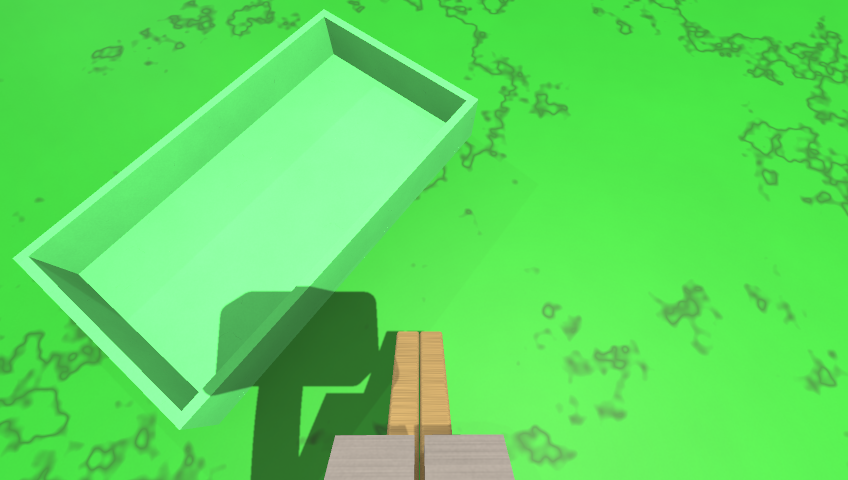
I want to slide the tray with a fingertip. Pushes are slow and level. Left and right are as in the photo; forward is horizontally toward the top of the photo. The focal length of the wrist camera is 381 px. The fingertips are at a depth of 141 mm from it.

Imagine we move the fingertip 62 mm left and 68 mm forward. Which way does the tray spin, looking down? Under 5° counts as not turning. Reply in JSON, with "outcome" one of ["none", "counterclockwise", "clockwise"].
{"outcome": "none"}
